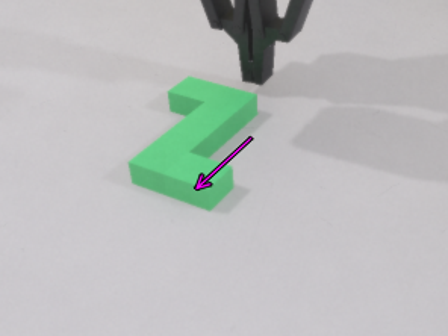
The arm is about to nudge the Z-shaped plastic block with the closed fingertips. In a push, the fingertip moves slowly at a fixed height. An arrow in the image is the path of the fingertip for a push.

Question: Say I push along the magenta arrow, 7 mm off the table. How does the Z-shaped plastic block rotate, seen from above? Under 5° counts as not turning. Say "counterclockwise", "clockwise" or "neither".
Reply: clockwise
